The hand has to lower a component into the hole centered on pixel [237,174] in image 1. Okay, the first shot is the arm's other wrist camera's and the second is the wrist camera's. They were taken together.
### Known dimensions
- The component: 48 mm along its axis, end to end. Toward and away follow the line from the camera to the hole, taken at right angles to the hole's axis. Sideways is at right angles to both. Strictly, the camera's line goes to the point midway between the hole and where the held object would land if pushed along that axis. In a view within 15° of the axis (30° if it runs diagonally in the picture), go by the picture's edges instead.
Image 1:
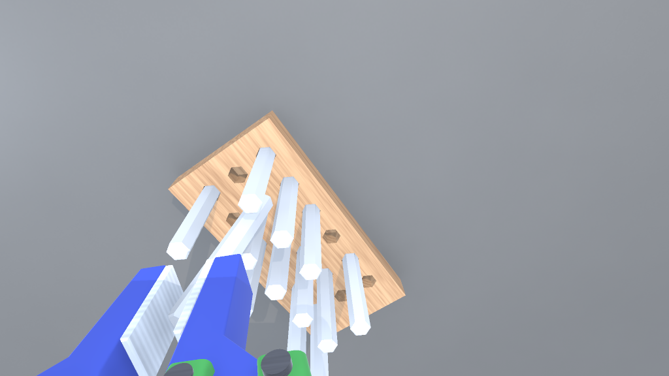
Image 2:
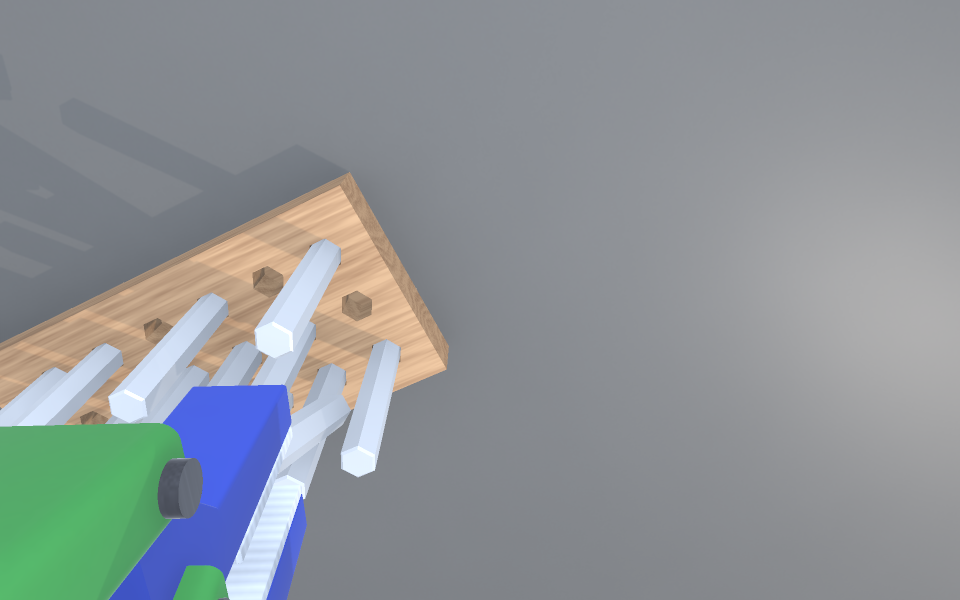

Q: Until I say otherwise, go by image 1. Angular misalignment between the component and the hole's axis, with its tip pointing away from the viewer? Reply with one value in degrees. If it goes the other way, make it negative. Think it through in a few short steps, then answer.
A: Tip at (264, 200)
20 mm back along its center line: (235, 241)
If it were straight, that would be at (255, 232)
The difference has a component of 18.0 px away from the viewer
At about 3.01 px/mm, that's 18.0 / 3.01 = 6.0 mm
Its tail end leans asin(6.0 / 20) = 17° that way, so its tip points toward the viewer
So: -17

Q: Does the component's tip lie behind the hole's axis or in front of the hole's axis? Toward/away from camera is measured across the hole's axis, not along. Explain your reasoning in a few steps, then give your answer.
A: Image 1: tip at (264, 200), hole at (237, 174)
Image 2: tip at (334, 409), hole at (356, 306)
Let g be the gap along the axis, d the offset away from image 1's camera, and s the offset to the right in image 1
s ≈ 11.4 mm
In image 1 it looks 4.0 mm out along the axis: 0.43 g + 0.9 d - 0.08 s = 4.0
In image 2 it looks 20.7 mm out along the axis: 0.46 g - 0.12 d + 0.88 s = 20.7
Solving: g = 21.9 mm, d = -5.0 mm
So: In front

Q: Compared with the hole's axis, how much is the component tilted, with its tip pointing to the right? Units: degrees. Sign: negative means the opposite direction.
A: 12
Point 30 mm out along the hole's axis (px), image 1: (220, 213)
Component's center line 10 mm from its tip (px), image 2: (315, 422)
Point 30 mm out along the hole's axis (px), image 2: (328, 376)
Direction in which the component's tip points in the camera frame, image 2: [0.13, -0.08, 0.99]
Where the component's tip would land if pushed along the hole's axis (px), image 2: (354, 354)
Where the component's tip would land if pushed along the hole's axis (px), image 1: (270, 173)
